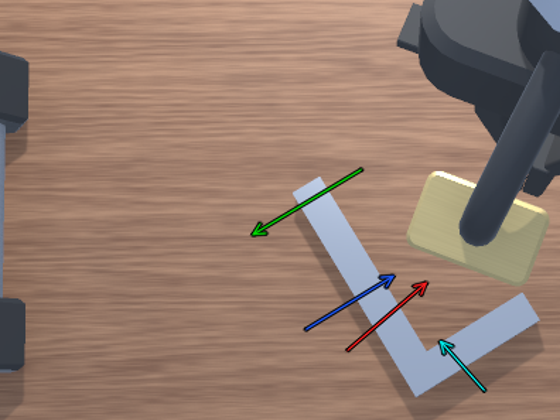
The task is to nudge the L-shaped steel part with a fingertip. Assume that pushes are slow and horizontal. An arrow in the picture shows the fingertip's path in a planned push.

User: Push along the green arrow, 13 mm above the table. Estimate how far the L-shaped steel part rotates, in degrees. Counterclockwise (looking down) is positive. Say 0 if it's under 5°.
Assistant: 30
